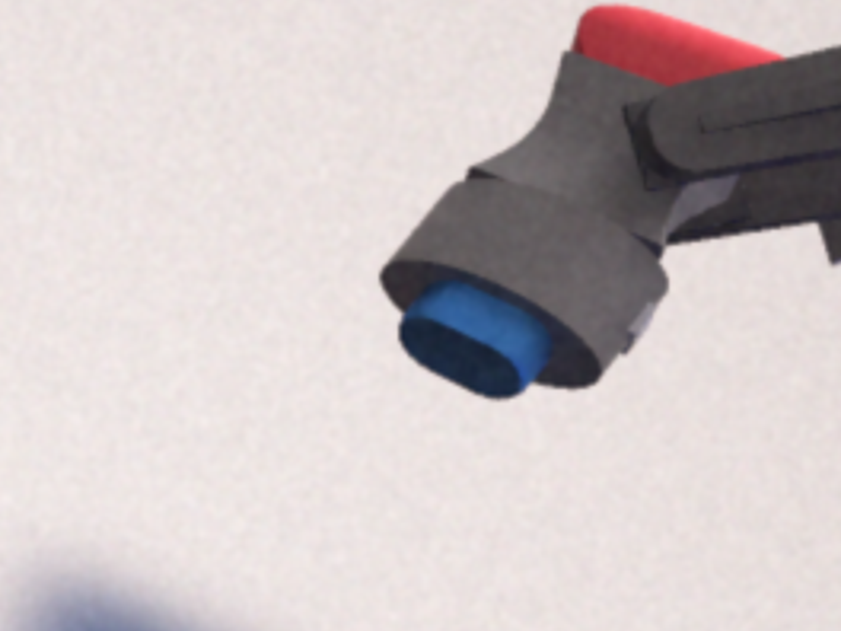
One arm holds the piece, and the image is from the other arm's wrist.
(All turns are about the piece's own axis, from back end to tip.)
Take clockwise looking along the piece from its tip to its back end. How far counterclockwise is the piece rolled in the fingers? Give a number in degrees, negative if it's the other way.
23
